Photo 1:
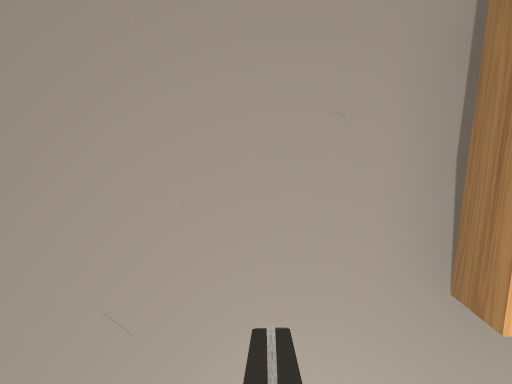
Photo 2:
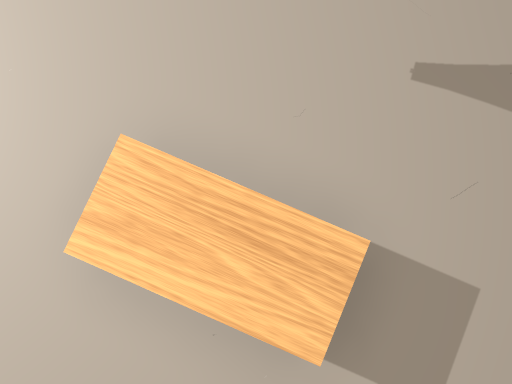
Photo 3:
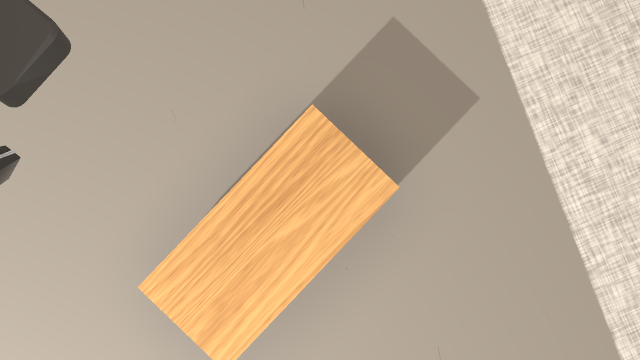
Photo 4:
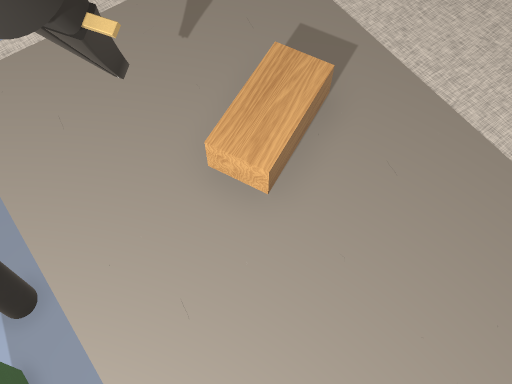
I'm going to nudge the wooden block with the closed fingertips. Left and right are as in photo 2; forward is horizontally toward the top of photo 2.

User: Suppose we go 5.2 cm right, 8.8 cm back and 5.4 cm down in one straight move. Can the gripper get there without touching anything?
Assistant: Yes
